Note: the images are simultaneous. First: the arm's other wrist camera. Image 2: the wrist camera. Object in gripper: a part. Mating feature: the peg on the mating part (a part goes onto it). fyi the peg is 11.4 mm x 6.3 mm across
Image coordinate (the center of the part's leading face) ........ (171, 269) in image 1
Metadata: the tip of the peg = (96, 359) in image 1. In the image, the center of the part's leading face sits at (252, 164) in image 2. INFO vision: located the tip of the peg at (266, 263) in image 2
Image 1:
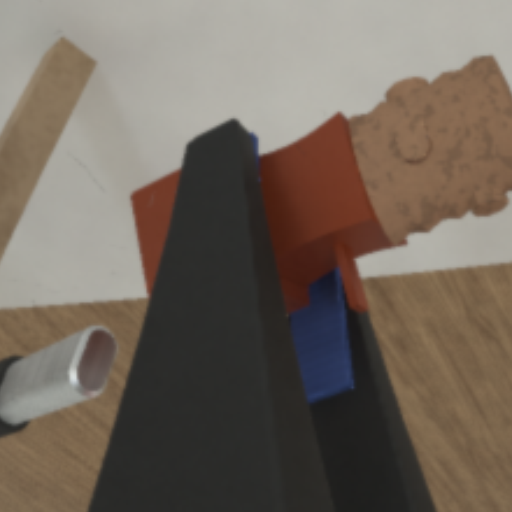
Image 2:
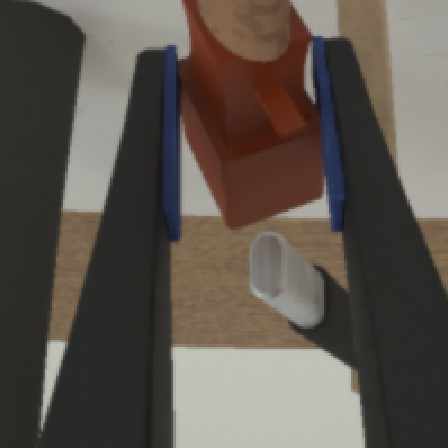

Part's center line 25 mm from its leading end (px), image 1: (324, 201)
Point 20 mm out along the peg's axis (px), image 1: (175, 326)
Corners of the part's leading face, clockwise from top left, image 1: (128, 190), (189, 221), (214, 346), (151, 326)
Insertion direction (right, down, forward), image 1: [-0.66, 0.36, 0.66]
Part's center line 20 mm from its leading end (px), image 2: (246, 76)
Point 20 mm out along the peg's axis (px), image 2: (225, 228)
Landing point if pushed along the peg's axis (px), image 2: (273, 188)
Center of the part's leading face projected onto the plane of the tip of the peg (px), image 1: (129, 291)

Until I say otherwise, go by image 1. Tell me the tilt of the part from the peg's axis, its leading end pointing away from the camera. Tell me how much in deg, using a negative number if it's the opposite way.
-22

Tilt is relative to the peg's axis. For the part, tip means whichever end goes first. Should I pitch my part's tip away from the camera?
Yes.

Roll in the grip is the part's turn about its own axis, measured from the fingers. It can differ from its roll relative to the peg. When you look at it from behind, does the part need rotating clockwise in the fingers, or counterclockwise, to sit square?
clockwise

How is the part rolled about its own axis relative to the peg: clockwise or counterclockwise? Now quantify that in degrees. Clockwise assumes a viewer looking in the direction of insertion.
25 degrees counterclockwise

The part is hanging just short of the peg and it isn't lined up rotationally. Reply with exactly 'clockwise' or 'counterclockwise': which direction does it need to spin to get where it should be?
clockwise

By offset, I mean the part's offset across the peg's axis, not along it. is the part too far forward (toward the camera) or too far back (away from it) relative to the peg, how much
too far back, 10.7 mm

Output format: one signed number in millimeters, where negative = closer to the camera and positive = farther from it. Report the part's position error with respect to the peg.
10.7

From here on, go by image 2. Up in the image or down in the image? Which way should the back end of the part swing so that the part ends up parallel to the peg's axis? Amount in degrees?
16 degrees down

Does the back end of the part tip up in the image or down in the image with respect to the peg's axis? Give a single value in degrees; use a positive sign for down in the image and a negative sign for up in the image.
-16

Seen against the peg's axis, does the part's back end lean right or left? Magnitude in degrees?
15 degrees right

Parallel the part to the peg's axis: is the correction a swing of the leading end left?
No
